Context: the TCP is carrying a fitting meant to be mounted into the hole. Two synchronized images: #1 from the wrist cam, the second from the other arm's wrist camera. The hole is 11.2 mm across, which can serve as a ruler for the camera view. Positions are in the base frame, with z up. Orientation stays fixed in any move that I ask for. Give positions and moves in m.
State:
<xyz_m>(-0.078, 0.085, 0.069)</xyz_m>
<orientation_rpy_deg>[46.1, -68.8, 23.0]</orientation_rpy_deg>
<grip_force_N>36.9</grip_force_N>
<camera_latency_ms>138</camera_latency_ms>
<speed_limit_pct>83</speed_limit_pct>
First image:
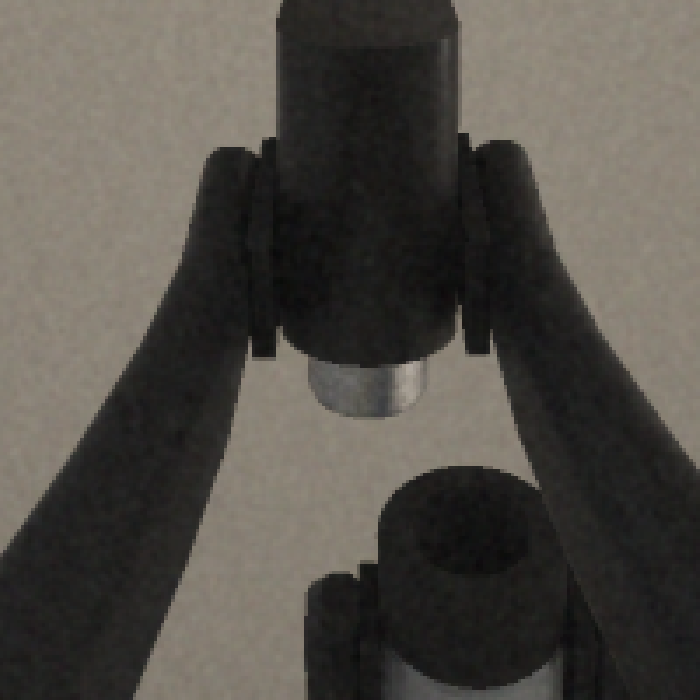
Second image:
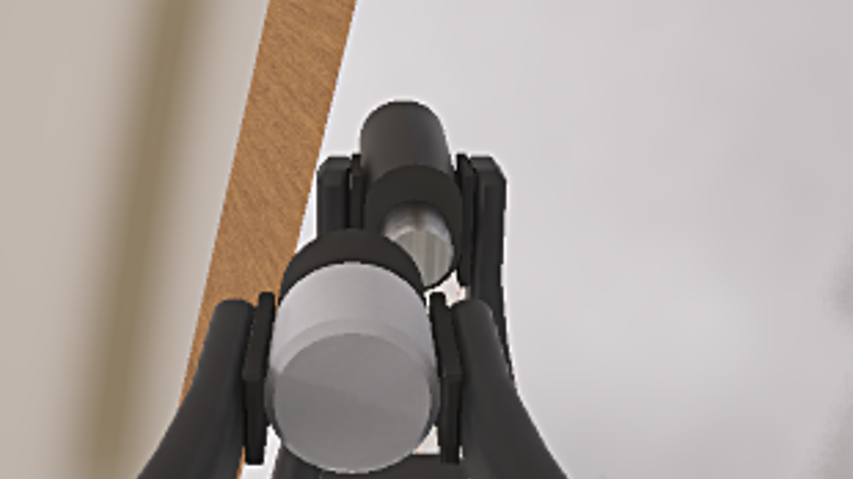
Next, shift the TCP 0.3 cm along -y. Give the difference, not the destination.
(0.000, -0.003, 0.000)
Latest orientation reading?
[46.1, -68.8, 23.0]
